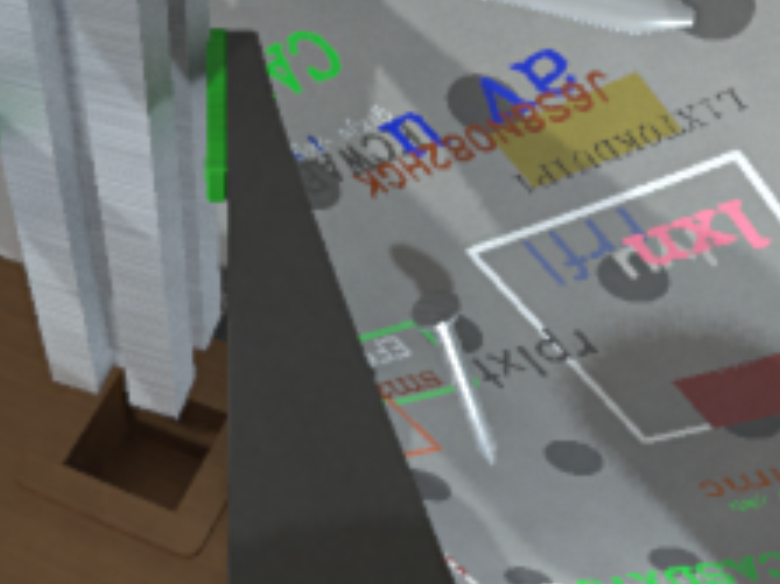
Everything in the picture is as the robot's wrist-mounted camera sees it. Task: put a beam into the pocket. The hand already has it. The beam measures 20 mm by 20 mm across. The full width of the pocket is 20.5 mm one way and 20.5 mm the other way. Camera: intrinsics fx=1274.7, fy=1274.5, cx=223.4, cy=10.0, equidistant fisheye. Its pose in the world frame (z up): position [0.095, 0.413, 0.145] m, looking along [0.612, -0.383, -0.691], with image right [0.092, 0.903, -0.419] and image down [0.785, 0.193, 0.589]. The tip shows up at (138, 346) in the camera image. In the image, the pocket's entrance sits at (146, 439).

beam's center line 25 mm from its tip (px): (125, 249)
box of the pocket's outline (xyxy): [61, 371, 229, 512]
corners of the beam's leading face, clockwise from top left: (102, 280), (221, 312), (177, 417), (53, 380)
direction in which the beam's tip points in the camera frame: [0.02, 0.74, 0.67]
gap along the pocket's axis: 20 mm
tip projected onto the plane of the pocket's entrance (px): (145, 414)
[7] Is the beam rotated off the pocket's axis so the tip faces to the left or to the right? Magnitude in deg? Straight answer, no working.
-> 1 degree right
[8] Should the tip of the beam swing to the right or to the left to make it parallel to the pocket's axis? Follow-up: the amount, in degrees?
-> 1 degree left
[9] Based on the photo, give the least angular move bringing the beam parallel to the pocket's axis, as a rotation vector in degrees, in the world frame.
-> [0, -2, 0]
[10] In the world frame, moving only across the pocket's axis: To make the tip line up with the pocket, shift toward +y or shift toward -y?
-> +y
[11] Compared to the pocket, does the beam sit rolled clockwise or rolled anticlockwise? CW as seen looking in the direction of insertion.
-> anticlockwise
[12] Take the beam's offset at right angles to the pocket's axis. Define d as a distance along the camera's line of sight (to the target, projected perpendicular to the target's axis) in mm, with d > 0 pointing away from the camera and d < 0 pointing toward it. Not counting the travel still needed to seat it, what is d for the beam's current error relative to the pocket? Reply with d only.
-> 5
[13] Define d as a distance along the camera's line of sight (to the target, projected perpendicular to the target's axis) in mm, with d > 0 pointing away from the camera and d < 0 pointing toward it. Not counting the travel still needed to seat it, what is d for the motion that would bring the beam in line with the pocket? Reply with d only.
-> -5
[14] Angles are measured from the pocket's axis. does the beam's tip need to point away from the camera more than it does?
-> no
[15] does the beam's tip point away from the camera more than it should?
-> yes
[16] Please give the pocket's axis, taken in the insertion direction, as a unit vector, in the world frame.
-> [1.00, -0.09, 0.00]
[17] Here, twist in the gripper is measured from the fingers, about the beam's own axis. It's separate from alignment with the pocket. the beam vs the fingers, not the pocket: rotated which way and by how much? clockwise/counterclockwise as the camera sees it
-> clockwise, 19°
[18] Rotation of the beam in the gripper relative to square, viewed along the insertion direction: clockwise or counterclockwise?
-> Clockwise
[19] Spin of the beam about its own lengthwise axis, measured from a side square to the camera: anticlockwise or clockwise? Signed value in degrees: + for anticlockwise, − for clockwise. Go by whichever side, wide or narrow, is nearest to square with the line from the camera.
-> -28
